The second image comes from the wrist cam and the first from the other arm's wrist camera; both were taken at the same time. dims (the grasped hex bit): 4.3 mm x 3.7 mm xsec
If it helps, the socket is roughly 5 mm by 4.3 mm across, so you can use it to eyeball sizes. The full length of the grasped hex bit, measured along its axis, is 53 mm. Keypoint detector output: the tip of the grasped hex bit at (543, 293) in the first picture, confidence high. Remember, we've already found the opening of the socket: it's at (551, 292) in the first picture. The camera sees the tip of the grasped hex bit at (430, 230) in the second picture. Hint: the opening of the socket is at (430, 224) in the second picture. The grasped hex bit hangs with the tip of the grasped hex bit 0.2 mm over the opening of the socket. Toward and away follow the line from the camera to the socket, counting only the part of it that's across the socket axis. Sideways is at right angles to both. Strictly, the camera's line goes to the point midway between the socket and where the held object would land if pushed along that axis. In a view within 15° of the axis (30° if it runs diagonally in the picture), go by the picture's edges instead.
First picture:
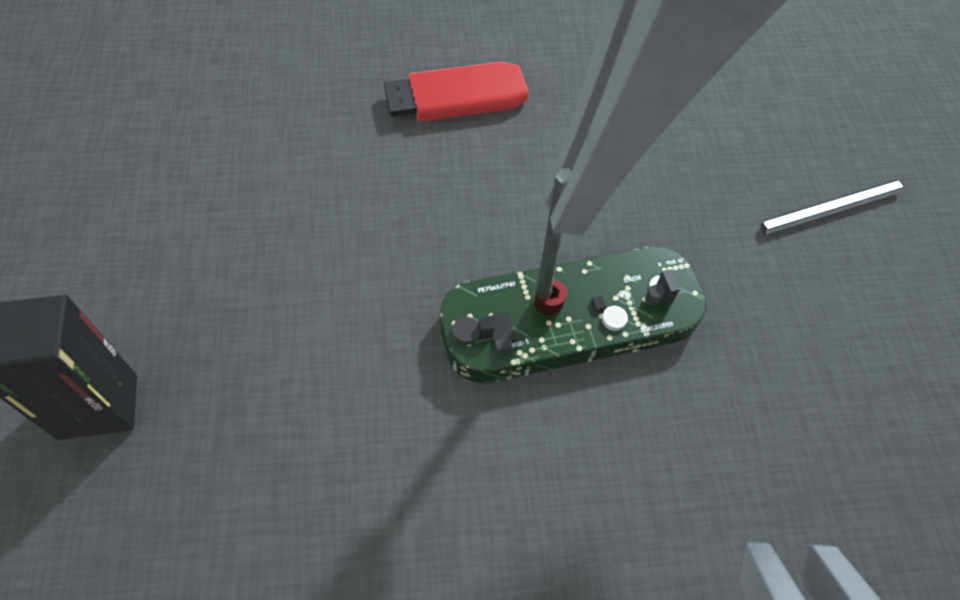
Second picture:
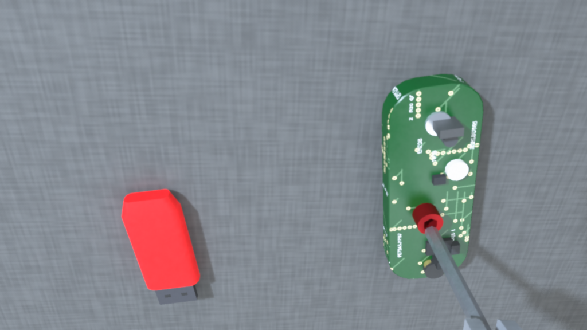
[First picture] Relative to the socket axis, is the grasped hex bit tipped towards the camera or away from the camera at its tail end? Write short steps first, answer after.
If it were straight, the grasped hex bit would be seen about 31° from end-on
It's seen about 29° from end-on
Its tail end leans 31 - 29 = 2° towards the camera, so its leading end points away from the camera
Final answer: towards
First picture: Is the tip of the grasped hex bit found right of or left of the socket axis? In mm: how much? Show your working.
Leading end at (543, 293), socket at (551, 292)
Gap along the axis ≈ 0.2 mm
Pushed straight in, it lands at (543, 293)
Its miss has a component of 7.5 px left
Scale that way ≈ 3.62 px/mm
Offset = 7.5 / 3.62 = 2.1 mm
Final answer: left, 2.1 mm
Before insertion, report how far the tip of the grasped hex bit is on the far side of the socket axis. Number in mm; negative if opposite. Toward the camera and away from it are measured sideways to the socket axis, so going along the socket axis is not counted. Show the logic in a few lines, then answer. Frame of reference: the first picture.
The first picture: leading end at (543, 293), socket at (551, 292)
The second picture: leading end at (430, 230), socket at (430, 224)
Let g be the gap along the axis, d the offset away from the first picture's camera, and s the offset to the right in the first picture
s ≈ -2.1 mm
In the first picture it looks -0.9 mm out along the axis: 0.52 g + 0.85 d + 0.01 s = -0.9
In the second picture it looks 1.7 mm out along the axis: 0.69 g - 0.57 d - 0.45 s = 1.7
Solving: g = 0.2 mm, d = -1.1 mm
Final answer: -1.1
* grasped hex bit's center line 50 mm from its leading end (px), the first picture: (564, 183)
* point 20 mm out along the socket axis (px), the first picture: (562, 252)
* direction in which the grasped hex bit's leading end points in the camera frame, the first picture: [-0.01, 0.47, 0.88]
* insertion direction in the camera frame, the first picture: [-0.05, 0.50, 0.87]
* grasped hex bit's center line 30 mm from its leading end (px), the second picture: (468, 303)
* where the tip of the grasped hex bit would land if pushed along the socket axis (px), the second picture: (430, 230)
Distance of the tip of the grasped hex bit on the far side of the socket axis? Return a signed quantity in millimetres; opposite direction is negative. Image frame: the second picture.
2.2
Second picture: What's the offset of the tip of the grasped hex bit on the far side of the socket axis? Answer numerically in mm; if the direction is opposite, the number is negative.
2.2
